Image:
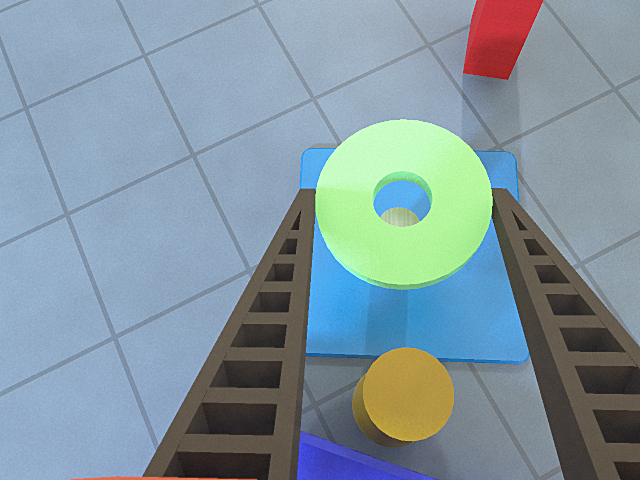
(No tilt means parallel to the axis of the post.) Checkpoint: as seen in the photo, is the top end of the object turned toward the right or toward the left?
left

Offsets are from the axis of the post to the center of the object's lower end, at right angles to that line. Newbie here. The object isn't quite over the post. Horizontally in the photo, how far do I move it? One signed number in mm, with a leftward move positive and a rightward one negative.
-0.6 mm

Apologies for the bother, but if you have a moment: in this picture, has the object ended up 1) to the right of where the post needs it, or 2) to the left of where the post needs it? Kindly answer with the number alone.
2

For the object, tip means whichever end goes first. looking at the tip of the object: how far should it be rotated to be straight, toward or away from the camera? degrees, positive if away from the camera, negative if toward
-3°
